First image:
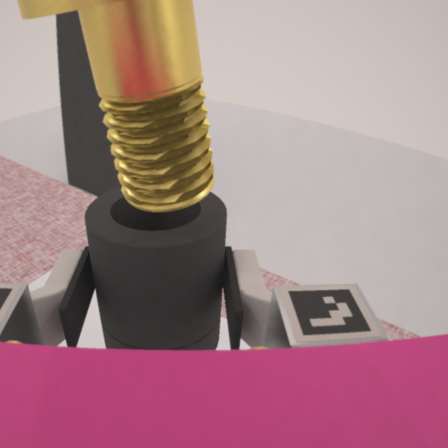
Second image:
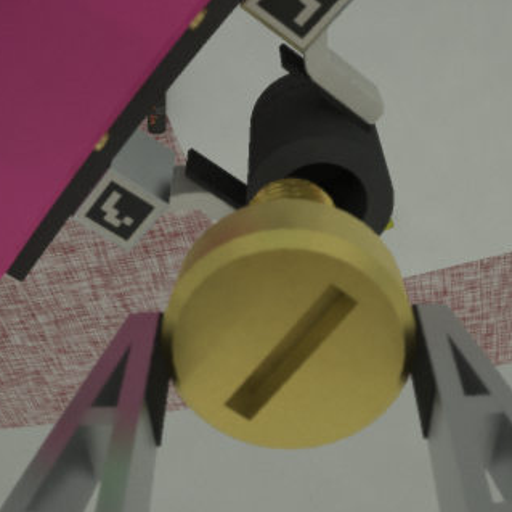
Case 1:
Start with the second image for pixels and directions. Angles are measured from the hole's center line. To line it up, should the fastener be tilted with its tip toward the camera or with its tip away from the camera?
Tilt it 12° with its tip toward the camera.
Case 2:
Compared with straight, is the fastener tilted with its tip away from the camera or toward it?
It's tilted with its tip away from the camera.
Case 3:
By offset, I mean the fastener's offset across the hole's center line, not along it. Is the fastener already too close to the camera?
Yes
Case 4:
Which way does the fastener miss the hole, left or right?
left
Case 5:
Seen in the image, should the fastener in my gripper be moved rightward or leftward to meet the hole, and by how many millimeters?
Rightward, 6.6 mm
